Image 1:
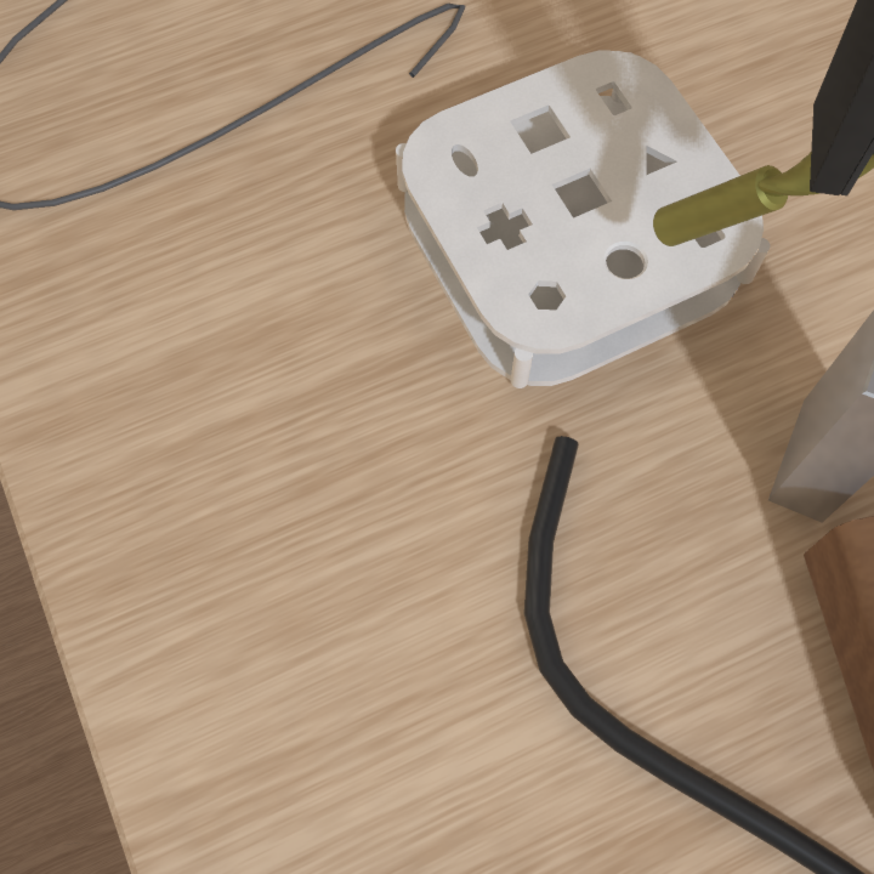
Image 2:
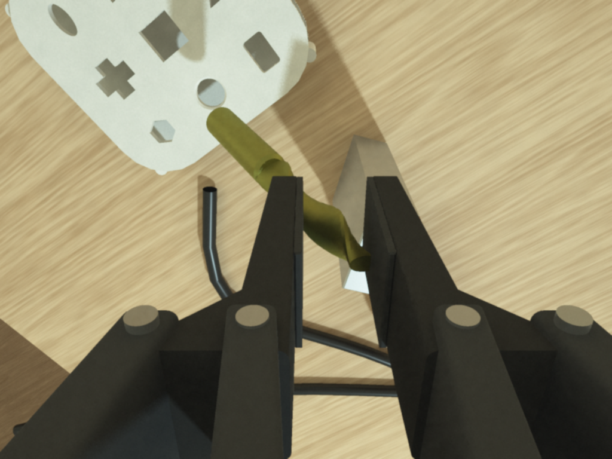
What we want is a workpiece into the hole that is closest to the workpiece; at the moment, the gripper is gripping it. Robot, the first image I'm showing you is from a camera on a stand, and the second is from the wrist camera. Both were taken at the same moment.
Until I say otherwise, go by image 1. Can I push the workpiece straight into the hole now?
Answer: No. Tilt the workpiece's tail end 33° left and 5° to the far side, pivoting on its leading end. Move the workpiece 7.3 mm left and 2.3 mm to the far side. Then guide it straight in.
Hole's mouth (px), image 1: [625, 260]
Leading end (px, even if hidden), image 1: [666, 227]
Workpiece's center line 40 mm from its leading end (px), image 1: [787, 181]
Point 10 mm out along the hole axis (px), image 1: [631, 240]
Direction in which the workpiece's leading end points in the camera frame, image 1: [-0.49, 0.08, 0.87]
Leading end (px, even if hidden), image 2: [219, 120]
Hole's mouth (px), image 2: [210, 93]
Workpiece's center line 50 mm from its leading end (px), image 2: [295, 195]
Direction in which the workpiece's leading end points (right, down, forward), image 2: [-0.52, -0.55, 0.65]
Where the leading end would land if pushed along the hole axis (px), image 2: [229, 103]
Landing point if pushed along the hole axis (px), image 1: [649, 274]
